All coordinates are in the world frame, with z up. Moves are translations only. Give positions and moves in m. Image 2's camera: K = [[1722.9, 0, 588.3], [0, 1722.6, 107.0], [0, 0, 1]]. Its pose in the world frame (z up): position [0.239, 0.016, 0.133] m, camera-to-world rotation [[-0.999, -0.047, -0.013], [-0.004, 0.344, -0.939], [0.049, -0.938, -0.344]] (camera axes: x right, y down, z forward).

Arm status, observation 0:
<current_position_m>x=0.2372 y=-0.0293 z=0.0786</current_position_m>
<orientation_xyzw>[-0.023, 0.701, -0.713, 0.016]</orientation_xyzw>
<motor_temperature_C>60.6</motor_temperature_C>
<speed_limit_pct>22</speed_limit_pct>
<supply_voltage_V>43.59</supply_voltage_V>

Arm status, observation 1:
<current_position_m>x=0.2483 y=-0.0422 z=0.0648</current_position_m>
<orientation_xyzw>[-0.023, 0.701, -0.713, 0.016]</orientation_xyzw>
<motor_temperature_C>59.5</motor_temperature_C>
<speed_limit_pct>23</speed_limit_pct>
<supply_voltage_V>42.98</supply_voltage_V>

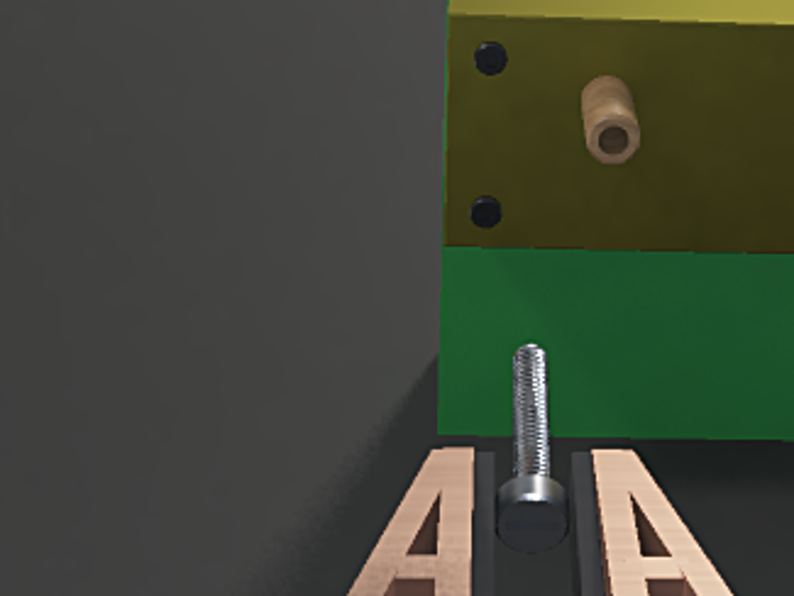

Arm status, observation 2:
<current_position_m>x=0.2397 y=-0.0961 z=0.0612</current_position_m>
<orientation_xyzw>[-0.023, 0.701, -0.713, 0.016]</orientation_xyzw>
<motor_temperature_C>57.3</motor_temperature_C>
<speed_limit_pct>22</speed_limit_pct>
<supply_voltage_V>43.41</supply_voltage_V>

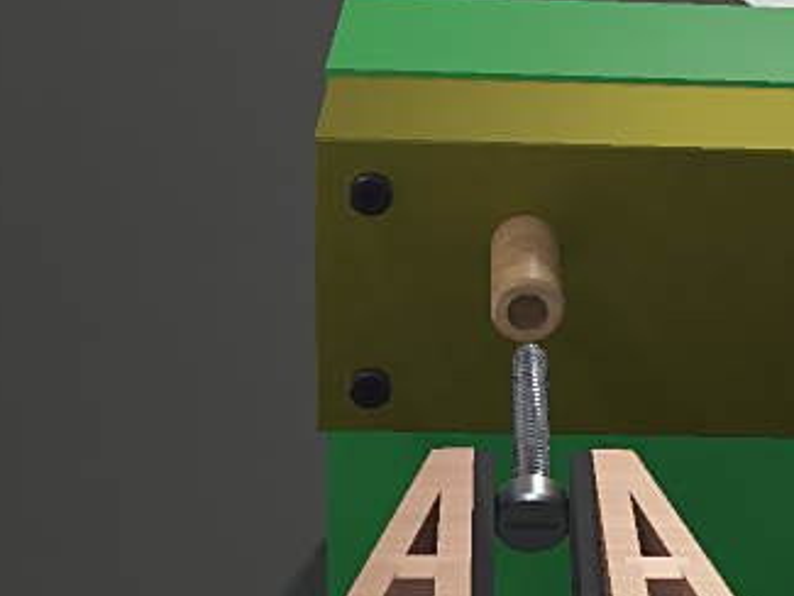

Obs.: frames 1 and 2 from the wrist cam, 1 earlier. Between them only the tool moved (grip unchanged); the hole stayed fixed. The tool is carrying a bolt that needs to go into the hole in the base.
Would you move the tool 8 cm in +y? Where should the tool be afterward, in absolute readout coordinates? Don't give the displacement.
x=0.2397 y=-0.0161 z=0.0612
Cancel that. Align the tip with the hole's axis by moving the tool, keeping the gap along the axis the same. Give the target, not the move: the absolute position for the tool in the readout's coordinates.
x=0.2397 y=-0.0961 z=0.0601
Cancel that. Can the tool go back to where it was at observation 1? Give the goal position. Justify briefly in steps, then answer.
Now at x=0.2397 y=-0.0961 z=0.0612
Move by x=0.0086 y=0.0539 z=0.0036
x: 0.2397 + 0.0086 = 0.2483
y: -0.0961 + 0.0539 = -0.0422
z: 0.0612 + 0.0036 = 0.0648
Answer: x=0.2483 y=-0.0422 z=0.0648
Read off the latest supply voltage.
43.41 V
